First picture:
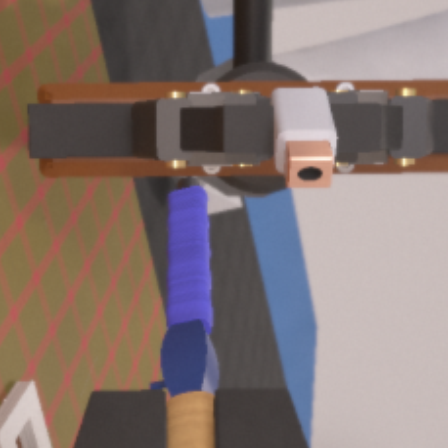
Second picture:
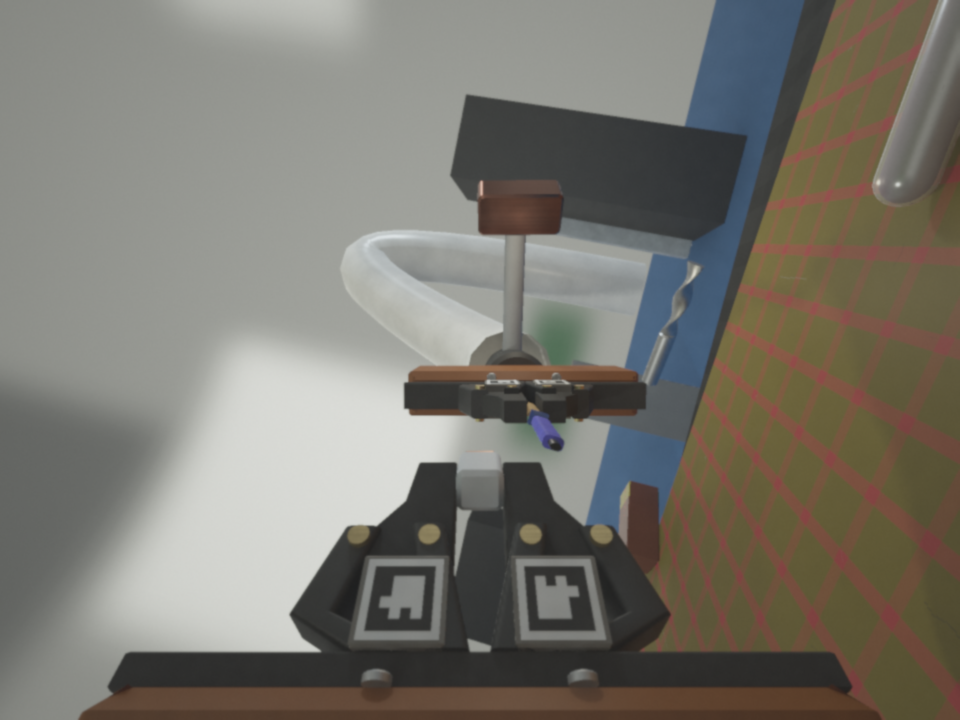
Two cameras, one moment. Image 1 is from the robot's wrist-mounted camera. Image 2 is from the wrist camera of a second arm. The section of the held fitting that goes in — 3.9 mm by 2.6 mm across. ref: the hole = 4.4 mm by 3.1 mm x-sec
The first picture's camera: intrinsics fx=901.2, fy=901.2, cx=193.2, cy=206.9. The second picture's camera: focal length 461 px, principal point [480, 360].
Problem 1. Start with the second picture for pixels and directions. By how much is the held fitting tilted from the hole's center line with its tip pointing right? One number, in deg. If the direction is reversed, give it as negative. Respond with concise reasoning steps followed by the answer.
Tip at [555, 447]
50 mm back along its center line: [535, 415]
If it were straight, that would be at [535, 415]
The difference has a component of 0.0 px right
At about 2.43 px/mm, that's 0.0 / 2.43 = 0.0 mm
Its back end leans asin(0.0 / 50) = 0° that way
So: 0
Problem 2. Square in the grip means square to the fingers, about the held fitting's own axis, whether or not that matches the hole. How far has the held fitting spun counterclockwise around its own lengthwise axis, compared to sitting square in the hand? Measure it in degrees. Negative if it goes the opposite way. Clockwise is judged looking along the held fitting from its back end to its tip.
17
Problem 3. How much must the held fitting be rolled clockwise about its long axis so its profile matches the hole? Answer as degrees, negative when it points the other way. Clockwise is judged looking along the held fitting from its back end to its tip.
17
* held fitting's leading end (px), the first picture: [187, 181]
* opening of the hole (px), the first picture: [310, 174]
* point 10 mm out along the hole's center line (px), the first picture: [316, 207]
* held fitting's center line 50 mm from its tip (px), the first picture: [190, 401]
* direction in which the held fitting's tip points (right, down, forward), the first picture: [-0.01, -0.63, 0.78]
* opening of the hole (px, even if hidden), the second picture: [479, 462]
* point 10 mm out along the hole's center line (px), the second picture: [479, 453]
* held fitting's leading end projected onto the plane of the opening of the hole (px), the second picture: [559, 452]
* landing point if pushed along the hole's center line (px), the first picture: [187, 162]
